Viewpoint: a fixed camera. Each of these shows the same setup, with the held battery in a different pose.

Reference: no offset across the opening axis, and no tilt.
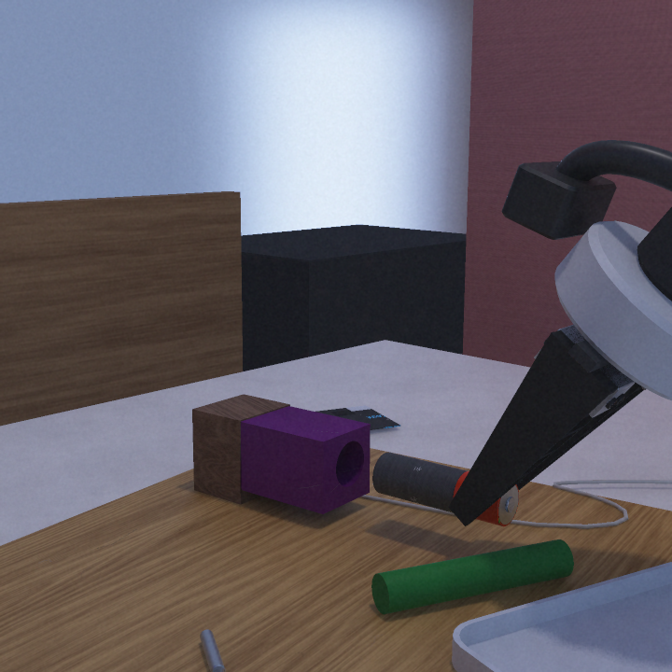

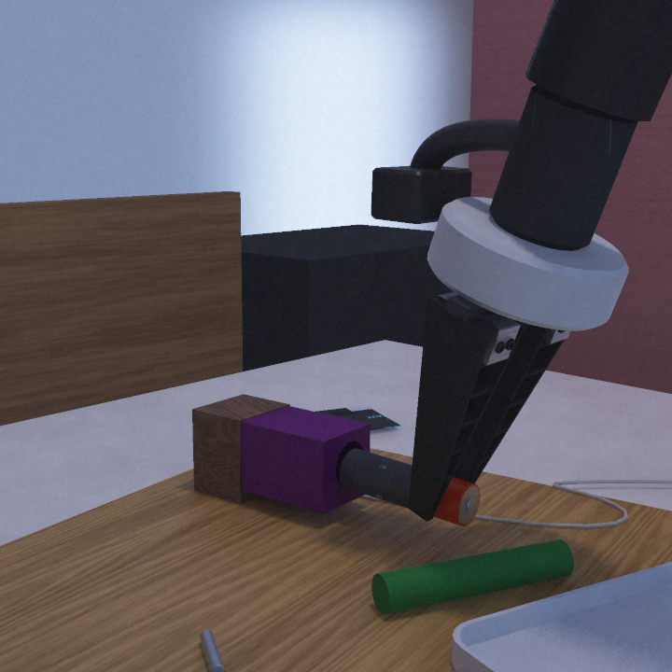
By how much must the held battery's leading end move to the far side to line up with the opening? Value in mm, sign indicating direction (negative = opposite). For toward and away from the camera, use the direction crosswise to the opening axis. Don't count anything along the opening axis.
-0.9
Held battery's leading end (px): (351, 468)

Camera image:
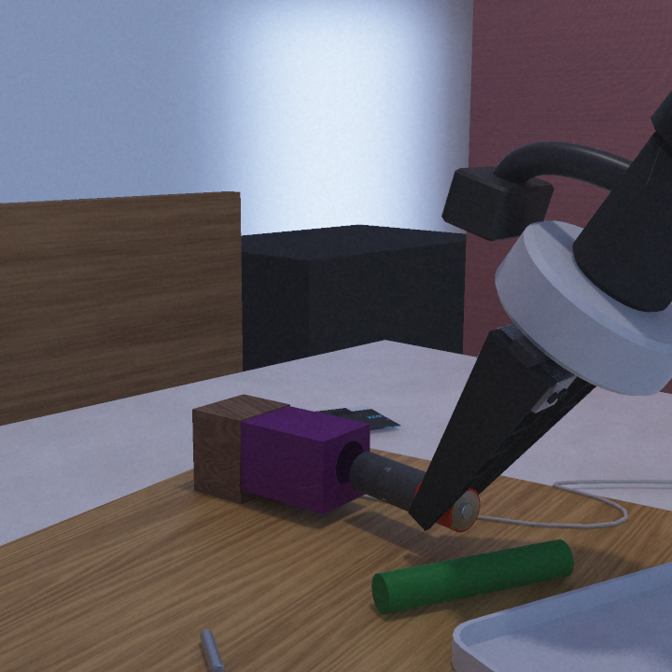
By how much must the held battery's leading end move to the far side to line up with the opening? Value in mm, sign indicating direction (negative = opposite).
-5.0
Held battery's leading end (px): (364, 471)

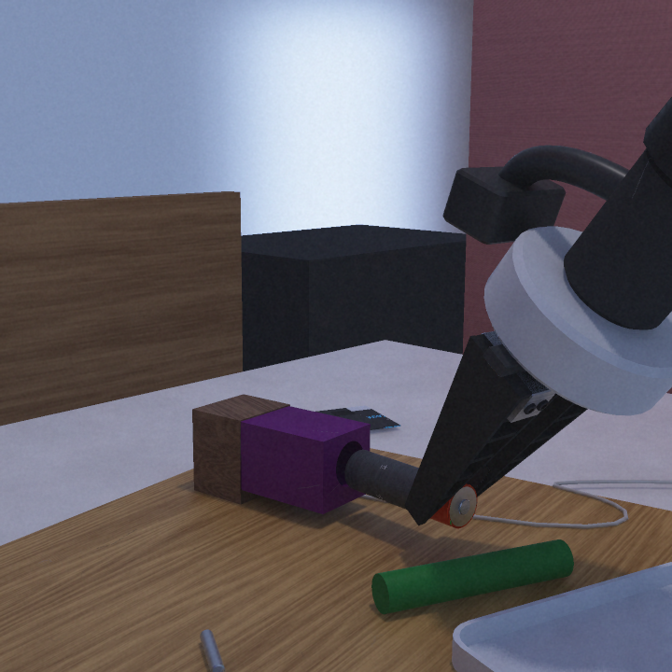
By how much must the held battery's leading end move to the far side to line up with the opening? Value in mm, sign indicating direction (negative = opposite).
-2.4
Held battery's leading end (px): (359, 469)

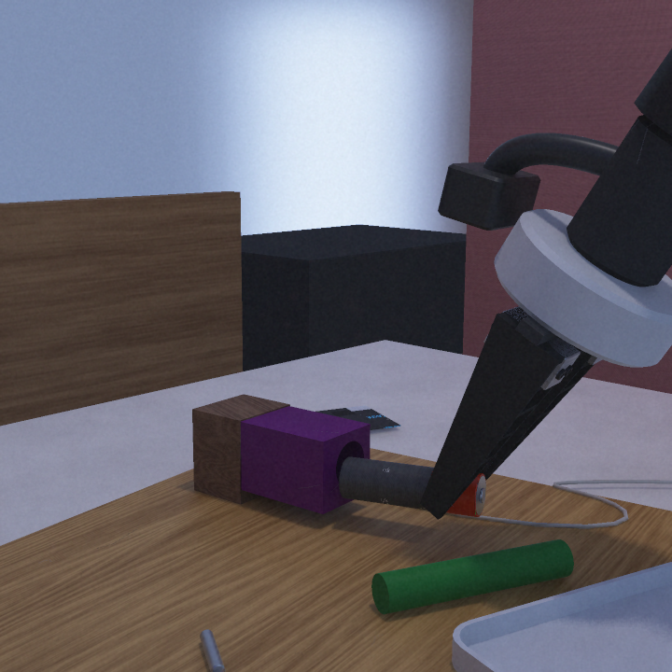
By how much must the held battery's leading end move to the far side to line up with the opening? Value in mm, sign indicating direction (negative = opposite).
5.1
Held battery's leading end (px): (346, 477)

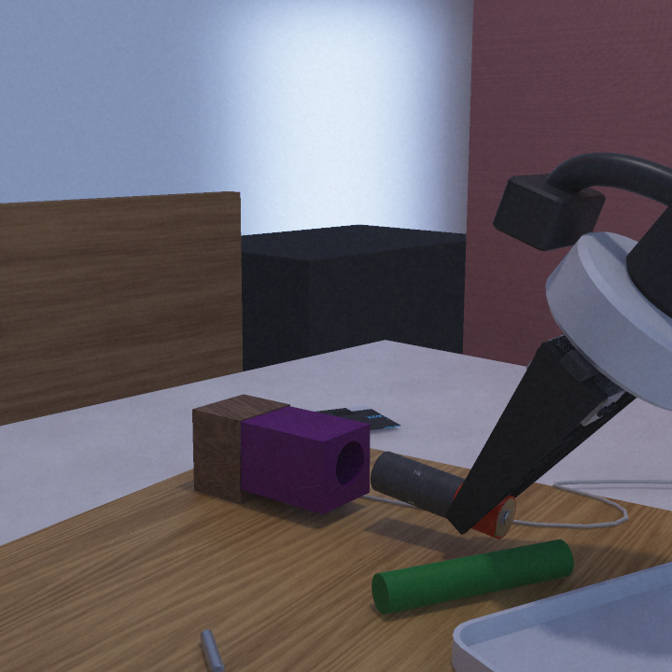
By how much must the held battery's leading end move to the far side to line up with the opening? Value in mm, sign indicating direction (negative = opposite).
-1.0
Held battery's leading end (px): (381, 470)

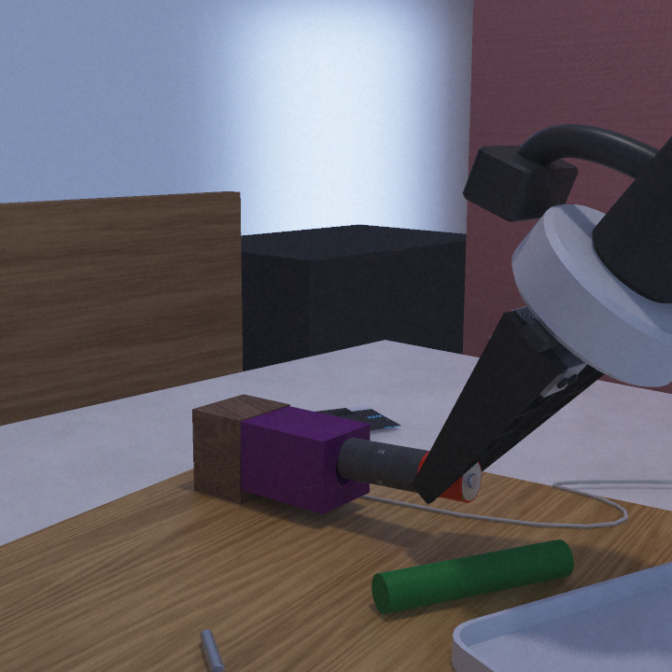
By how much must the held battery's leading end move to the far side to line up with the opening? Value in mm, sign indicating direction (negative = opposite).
6.2
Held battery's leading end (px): (349, 458)

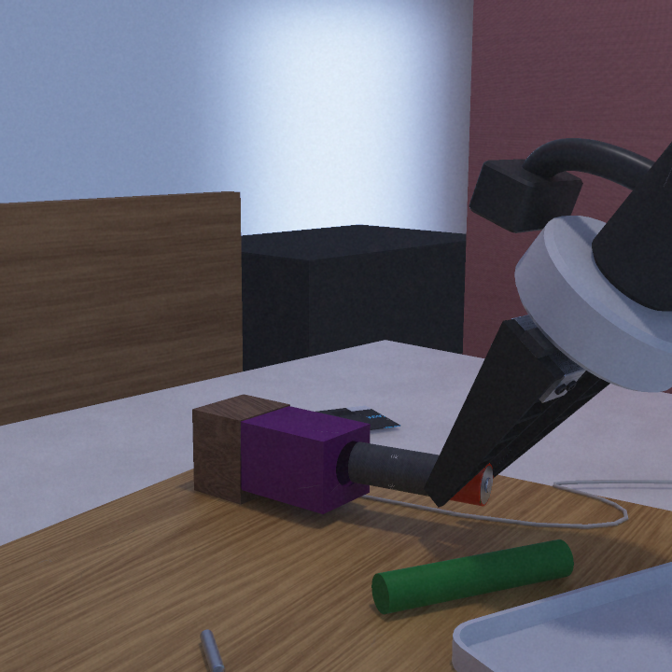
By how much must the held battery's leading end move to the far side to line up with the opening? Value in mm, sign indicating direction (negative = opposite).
-2.0
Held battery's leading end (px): (356, 462)
